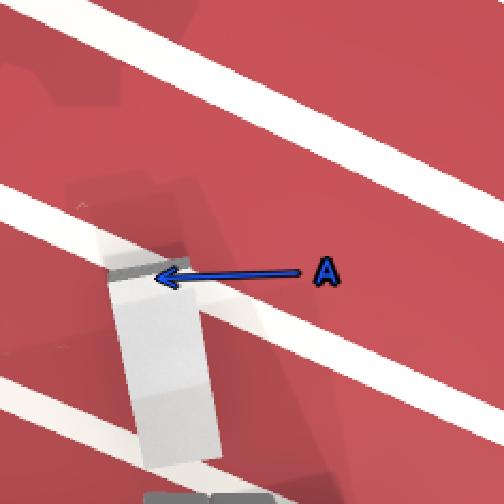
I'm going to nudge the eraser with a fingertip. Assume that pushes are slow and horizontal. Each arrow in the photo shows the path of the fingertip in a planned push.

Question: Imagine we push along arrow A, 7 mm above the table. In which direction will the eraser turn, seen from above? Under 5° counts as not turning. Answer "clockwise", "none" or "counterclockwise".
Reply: counterclockwise
